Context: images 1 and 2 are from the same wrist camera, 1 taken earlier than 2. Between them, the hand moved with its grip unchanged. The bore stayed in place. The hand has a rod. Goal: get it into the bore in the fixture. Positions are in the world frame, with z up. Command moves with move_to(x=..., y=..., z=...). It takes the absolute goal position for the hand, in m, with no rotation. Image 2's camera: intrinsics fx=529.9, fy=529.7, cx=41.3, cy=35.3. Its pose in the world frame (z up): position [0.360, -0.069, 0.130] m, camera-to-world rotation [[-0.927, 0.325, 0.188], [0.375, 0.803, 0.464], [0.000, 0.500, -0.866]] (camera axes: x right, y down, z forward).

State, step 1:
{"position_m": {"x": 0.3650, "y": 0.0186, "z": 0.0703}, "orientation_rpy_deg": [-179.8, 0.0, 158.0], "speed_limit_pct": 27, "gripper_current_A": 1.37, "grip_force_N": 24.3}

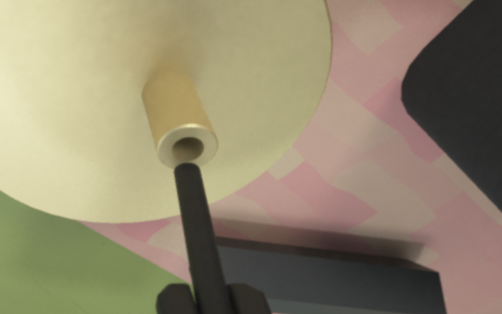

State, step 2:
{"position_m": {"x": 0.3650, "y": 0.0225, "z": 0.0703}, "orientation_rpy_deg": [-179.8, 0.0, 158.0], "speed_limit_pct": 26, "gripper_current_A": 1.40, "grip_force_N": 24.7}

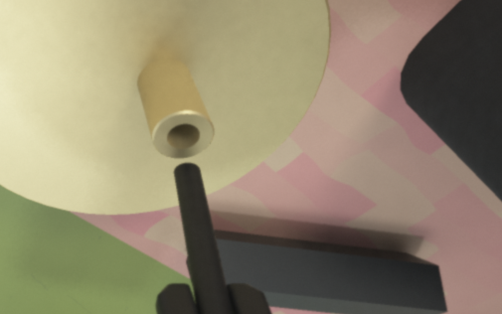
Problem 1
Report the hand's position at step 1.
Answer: {"x": 0.3650, "y": 0.0186, "z": 0.0703}
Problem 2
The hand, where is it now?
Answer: {"x": 0.3650, "y": 0.0225, "z": 0.0703}
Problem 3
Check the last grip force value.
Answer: 24.7 N
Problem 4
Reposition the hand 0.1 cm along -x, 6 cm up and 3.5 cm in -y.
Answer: move_to(x=0.3640, y=-0.0125, z=0.1303)
